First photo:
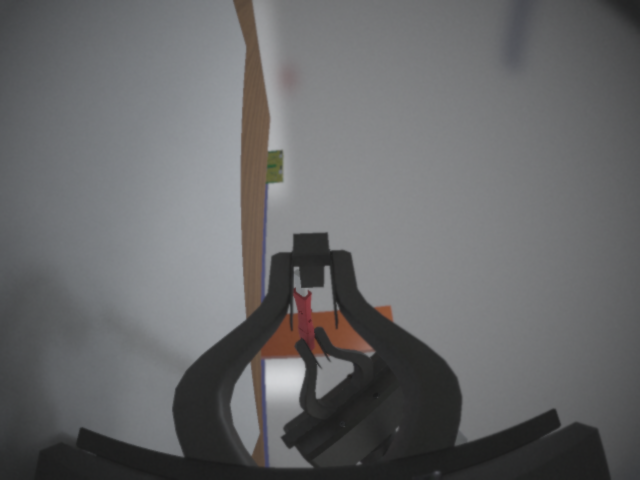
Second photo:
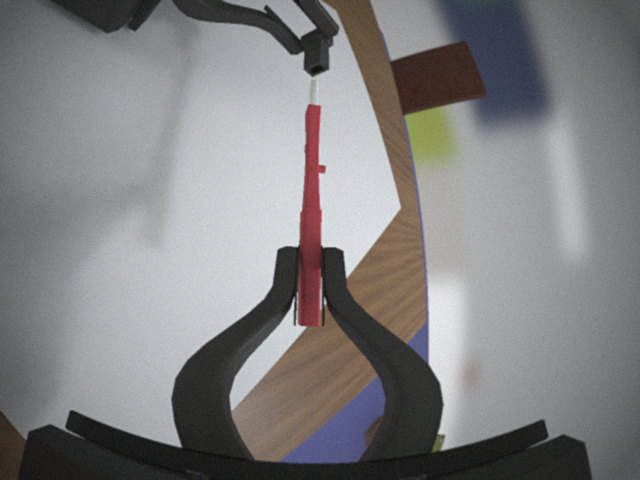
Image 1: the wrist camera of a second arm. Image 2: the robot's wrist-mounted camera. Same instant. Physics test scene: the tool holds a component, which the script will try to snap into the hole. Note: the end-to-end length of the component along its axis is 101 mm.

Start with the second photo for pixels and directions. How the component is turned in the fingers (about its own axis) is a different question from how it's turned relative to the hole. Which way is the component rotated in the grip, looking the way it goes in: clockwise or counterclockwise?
clockwise
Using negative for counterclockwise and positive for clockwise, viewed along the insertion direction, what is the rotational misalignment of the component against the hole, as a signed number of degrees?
-41.1°
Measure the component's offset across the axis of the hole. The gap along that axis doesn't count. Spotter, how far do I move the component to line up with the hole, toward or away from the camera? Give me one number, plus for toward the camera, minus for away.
+7.0 mm
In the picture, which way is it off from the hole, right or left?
left
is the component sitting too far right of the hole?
no
